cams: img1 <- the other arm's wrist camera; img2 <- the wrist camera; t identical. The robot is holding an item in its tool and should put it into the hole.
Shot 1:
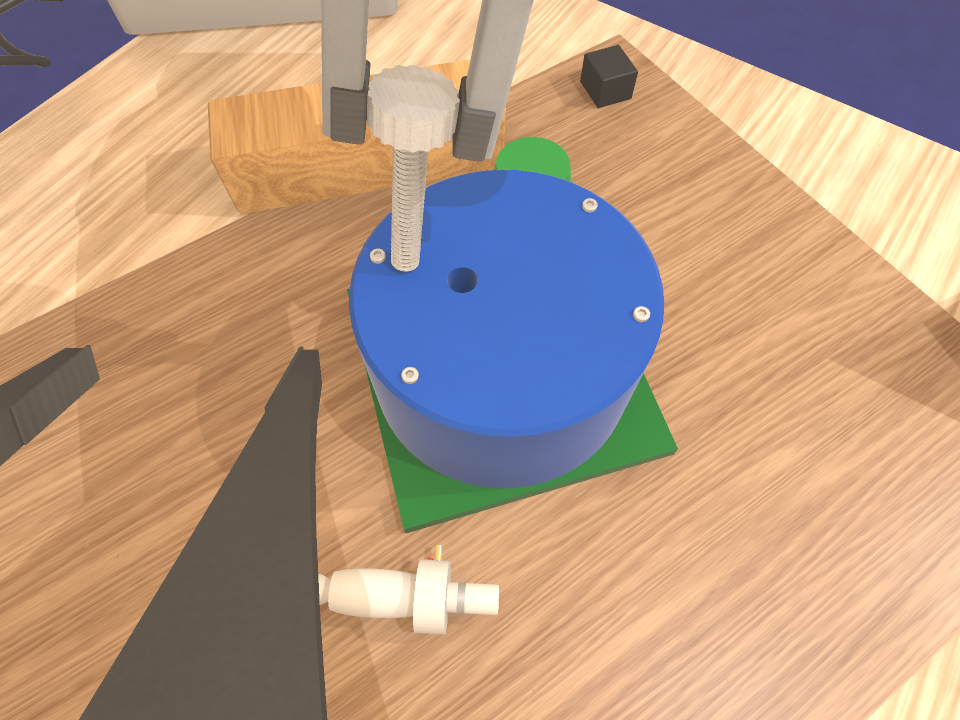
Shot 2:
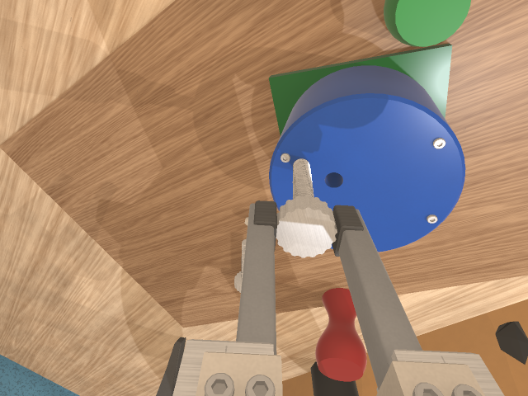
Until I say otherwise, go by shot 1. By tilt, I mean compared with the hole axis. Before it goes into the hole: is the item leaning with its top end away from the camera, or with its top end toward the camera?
away
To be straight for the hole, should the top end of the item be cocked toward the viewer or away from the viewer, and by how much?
Toward the viewer, 6°
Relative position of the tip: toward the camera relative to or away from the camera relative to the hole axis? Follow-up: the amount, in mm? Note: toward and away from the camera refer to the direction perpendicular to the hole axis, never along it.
Away, 9 mm
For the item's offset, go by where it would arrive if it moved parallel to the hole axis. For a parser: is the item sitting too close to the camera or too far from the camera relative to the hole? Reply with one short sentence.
It is too far from the camera.
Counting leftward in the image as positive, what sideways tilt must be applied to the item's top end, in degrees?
9°
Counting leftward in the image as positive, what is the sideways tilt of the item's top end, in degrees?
-9°
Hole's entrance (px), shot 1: (462, 280)
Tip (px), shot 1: (405, 261)
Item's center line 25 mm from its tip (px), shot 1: (407, 206)
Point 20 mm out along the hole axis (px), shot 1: (460, 243)
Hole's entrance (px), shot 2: (333, 180)
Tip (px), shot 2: (301, 166)
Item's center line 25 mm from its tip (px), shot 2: (302, 186)
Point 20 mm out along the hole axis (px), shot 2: (332, 200)
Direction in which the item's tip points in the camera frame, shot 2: [0.08, -0.49, 0.87]
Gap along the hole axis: 2 mm
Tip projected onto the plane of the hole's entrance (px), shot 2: (301, 164)
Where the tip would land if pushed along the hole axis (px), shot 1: (405, 264)
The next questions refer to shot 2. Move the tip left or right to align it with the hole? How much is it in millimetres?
Right, 19 mm
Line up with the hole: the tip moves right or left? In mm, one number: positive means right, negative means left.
19
